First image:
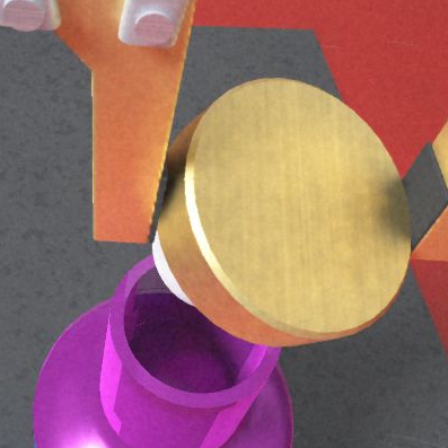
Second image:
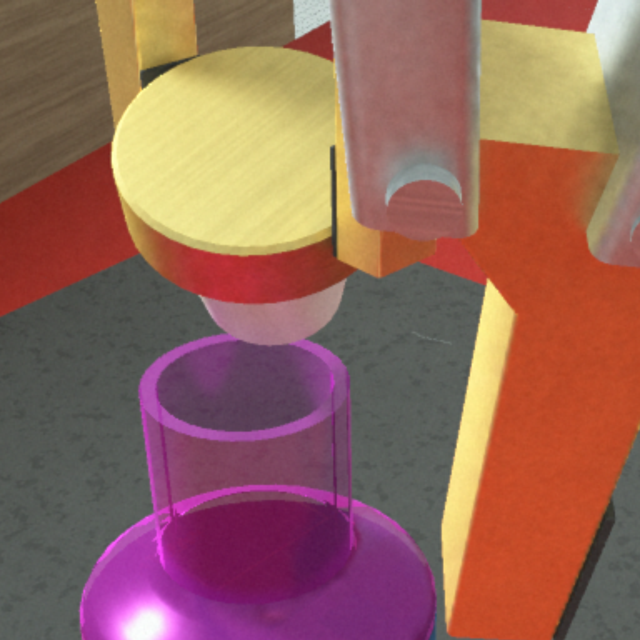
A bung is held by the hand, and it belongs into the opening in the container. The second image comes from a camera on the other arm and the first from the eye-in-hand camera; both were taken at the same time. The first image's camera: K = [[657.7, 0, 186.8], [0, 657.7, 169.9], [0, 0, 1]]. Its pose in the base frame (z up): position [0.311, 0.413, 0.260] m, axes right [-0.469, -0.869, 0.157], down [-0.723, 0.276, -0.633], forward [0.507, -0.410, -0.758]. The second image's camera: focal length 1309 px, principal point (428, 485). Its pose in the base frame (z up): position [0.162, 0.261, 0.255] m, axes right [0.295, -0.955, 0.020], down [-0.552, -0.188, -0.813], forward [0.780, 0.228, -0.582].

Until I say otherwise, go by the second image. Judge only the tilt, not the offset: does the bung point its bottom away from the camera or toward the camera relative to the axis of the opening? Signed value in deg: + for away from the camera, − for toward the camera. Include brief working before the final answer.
If it were straight, the bung would be seen about 63° from end-on
It's seen about 39° from end-on
Its top leans 63 - 39 = 24° toward the camera, so its bottom points away from the camera
Answer: +24
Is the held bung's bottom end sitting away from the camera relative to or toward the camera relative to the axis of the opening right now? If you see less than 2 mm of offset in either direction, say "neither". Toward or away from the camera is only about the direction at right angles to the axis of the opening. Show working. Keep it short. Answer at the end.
The second image: bottom at (273, 290), opening at (245, 383)
The first image: bottom at (206, 249), opening at (197, 320)
Let g be the gap along the axis, d the offset away from the second image's camera, and s the offset to the right in the second image
s ≈ 6.6 mm
In the second image it looks 17.5 mm out along the axis: 0.86 g + 0.52 d - 0.01 s = 17.5
In the first image it looks -3.5 mm across the axis (right is positive): -0.95 d + 0.31 s = -3.5
Solving: g = 16.9 mm, d = 5.8 mm
Answer: away
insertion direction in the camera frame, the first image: [-0.16, 0.63, 0.76]
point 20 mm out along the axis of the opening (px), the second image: (238, 291)
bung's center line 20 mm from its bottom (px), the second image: (264, 219)
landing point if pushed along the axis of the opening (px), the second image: (277, 366)
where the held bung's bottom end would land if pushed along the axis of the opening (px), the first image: (194, 287)
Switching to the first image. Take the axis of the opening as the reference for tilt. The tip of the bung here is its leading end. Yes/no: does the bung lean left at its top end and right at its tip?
no
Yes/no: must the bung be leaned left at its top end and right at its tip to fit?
yes
